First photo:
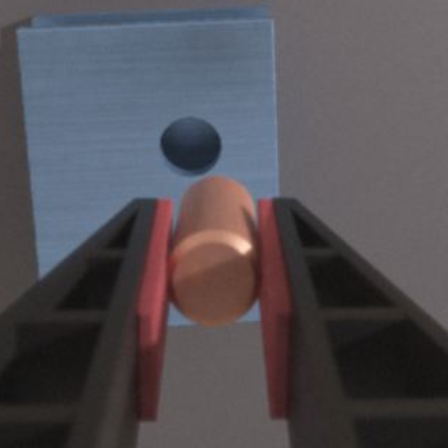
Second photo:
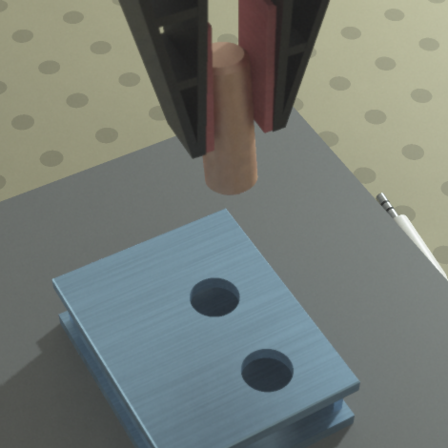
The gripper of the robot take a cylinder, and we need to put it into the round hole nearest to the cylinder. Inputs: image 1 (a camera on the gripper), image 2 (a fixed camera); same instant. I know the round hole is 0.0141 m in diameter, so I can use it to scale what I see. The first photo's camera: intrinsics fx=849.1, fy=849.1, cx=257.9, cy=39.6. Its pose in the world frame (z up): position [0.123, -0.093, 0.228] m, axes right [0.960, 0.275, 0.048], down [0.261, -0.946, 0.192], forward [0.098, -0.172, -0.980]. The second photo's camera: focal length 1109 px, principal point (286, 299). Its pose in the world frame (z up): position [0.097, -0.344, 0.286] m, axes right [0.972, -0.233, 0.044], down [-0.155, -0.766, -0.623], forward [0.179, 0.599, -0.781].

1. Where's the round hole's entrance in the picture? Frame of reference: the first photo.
(190, 147)
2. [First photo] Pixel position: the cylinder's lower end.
(216, 211)
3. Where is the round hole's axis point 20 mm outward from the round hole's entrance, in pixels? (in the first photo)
(187, 178)
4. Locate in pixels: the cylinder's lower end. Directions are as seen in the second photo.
(231, 181)
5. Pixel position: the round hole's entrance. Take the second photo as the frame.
(214, 297)
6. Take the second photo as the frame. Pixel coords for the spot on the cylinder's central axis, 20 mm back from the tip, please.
(225, 116)
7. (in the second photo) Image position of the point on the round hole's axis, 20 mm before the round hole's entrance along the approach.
(214, 250)
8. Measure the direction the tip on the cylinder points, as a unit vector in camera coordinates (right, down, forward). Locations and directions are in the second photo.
[0.03, 0.71, 0.70]
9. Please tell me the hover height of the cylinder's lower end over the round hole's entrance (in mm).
41.5 mm
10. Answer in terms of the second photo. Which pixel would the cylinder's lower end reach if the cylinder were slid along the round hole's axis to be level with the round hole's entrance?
(230, 285)
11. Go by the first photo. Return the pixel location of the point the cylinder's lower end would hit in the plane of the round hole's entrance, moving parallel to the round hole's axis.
(216, 139)
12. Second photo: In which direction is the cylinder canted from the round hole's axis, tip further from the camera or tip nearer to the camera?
nearer
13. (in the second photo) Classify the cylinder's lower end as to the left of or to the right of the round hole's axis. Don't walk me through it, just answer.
right
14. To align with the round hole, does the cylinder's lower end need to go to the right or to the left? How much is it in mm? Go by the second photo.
left, 4.5 mm
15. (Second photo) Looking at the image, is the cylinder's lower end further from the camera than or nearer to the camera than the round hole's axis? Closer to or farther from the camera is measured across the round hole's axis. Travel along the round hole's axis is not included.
further
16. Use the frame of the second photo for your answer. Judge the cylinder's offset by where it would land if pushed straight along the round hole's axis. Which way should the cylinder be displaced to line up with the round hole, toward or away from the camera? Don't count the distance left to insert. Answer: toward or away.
toward
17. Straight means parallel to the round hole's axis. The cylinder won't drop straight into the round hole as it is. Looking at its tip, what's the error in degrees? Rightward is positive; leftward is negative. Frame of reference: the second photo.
+4°
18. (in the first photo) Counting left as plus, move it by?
5.9 mm
